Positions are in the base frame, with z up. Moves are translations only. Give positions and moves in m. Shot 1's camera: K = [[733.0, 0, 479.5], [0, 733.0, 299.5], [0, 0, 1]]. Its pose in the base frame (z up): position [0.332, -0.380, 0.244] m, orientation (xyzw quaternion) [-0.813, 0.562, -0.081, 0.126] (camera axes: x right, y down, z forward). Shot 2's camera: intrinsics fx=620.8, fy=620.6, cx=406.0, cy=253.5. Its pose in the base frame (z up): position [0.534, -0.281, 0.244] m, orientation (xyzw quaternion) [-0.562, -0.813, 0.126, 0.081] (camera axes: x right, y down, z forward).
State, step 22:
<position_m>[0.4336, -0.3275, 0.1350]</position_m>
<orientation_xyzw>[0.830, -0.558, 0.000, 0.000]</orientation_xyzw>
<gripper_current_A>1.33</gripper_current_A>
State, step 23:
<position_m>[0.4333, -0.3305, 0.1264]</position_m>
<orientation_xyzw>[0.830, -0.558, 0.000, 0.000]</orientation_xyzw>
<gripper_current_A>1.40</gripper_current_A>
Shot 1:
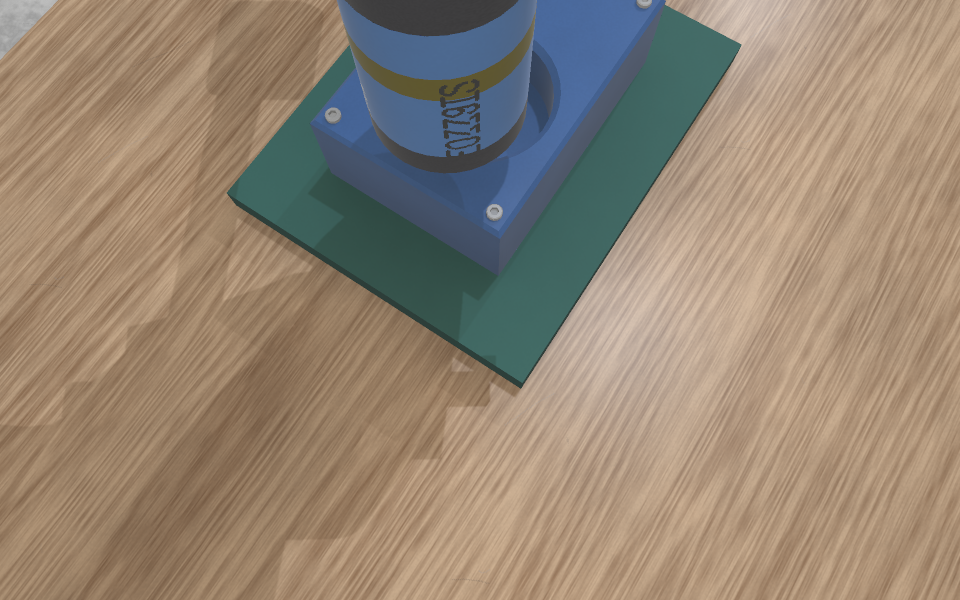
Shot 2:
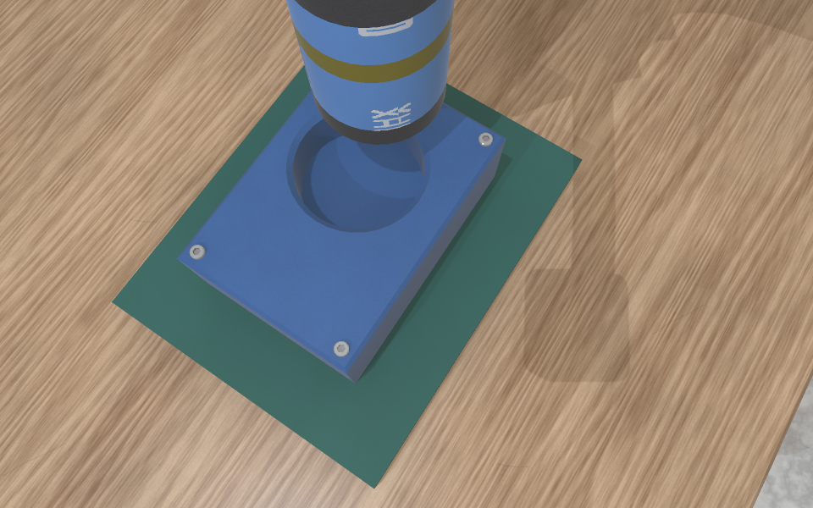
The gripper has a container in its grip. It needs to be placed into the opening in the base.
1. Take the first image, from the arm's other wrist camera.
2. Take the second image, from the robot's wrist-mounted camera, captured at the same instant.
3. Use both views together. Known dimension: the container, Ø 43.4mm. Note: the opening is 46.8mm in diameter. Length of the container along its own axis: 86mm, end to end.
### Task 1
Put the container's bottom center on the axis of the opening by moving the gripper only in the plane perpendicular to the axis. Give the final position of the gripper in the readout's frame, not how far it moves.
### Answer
[0.4532, -0.3319, 0.1264]

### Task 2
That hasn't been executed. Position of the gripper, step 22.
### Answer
[0.4336, -0.3275, 0.1350]
